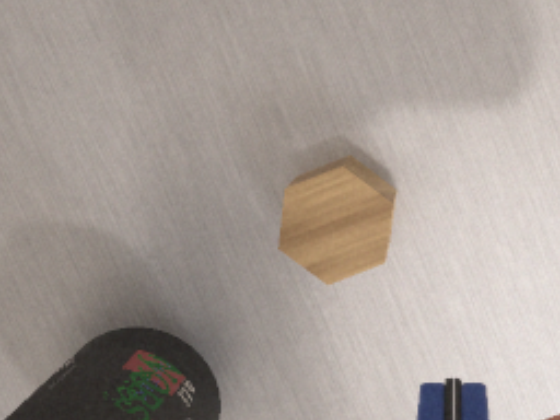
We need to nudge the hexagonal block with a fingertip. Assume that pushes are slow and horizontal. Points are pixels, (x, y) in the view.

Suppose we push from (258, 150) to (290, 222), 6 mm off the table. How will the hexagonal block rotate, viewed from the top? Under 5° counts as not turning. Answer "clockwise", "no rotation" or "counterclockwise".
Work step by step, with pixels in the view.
In the view, it goes mostly down.
The center of mass is at (339, 218).
The push's line passes left of the center of mass.
Pushing down, left of the center of mass, turns it counterclockwise.
Answer: counterclockwise
